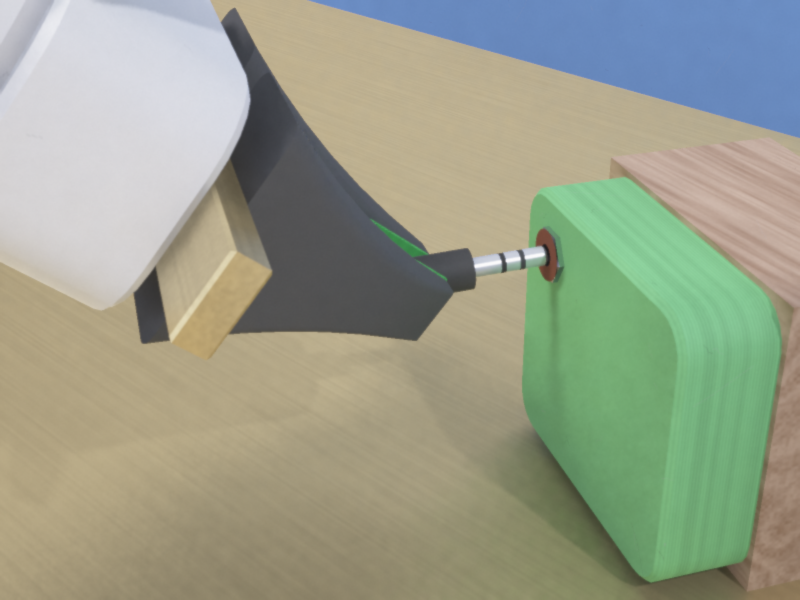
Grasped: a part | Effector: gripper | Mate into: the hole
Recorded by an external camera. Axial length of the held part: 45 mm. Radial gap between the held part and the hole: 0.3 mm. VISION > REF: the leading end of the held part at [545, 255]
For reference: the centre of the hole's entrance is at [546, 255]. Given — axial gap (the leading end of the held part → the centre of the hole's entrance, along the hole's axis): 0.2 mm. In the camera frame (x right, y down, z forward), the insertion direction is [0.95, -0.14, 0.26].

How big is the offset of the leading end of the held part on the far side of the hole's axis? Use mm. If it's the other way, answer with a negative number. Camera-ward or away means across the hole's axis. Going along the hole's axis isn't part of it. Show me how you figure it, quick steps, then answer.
Tip at [545, 255], hole at [546, 255]
Gap along the axis ≈ 0.2 mm
Pushed straight in, it lands at [546, 255]
Its miss has a component of 0.3 px to the near side
Scale that way ≈ 2.09 px/mm
Offset = 0.3 / 2.09 = 0.1 mm
Answer: -0.1
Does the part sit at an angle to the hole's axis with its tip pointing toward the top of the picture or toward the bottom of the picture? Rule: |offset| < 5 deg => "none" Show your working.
Tip at [545, 255]
10 mm back along its center line: [491, 264]
If it were straight, that would be at [492, 263]
The difference has a component of 1.6 px toward the bottom of the picture
At about 5.7 px/mm, that's 1.6 / 5.7 = 0.3 mm
Its rear end leans asin(0.3 / 10) = 2° that way, so its tip points toward the top of the picture
Answer: none
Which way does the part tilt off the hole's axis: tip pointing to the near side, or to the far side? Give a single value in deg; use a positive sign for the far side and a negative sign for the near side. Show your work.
If it were straight, the part would be seen about 68° from end-on
It's seen about 72° from end-on
Its rear end leans 72 - 68 = 4° to the far side, so its tip points to the near side
Answer: -4
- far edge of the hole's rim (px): [541, 255]
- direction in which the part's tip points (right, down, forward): [0.96, -0.17, 0.20]
